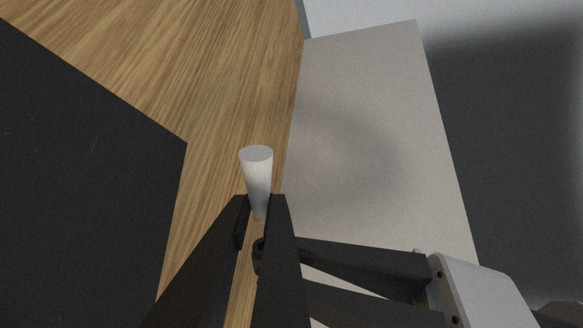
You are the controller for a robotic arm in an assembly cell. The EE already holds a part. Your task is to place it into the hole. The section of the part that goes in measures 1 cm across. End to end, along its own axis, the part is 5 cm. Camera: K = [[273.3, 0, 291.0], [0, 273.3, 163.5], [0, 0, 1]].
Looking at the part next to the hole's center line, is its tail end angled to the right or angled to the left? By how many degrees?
right, 2°
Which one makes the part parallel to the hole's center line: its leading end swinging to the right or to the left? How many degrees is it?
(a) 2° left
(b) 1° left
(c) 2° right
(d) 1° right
c
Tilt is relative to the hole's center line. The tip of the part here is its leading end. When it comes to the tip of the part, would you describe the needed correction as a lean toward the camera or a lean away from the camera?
Toward
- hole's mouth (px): [264, 245]
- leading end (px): [260, 218]
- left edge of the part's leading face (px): [254, 219]
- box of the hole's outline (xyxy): [257, 239, 272, 251]
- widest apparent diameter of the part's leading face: 13 px
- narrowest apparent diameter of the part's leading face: 9 px
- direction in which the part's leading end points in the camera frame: [0.00, 0.85, 0.53]
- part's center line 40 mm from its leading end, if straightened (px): [254, 166]
